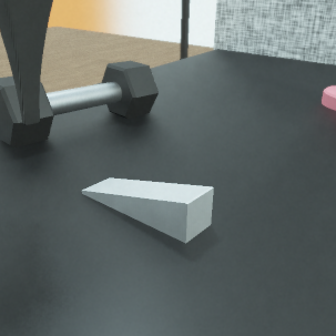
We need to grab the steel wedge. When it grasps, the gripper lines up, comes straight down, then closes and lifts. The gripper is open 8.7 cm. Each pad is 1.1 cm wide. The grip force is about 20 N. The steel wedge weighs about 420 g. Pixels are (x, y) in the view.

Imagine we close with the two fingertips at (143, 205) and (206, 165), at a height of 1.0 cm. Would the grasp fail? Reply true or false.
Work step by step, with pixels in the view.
Way in: a finger hits the steel wedge at (145, 196).
Answer: true
